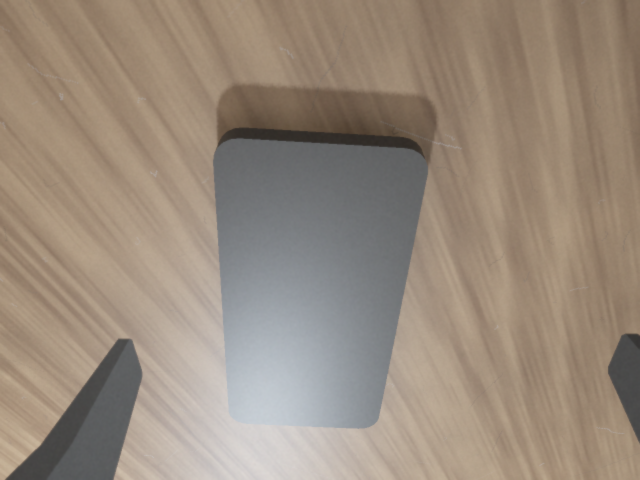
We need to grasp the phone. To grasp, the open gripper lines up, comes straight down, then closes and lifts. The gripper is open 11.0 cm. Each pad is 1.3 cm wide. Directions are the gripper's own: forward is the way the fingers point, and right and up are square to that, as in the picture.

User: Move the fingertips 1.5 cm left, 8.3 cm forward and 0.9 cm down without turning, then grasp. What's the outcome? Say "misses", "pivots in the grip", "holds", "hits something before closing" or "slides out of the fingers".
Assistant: misses

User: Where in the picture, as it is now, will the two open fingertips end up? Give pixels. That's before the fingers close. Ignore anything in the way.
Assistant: (167, 205) and (463, 201)

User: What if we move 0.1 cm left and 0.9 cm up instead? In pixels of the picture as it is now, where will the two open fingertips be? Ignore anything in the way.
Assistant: (122, 327) and (620, 322)

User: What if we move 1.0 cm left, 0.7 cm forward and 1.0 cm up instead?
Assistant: (93, 304) and (566, 298)
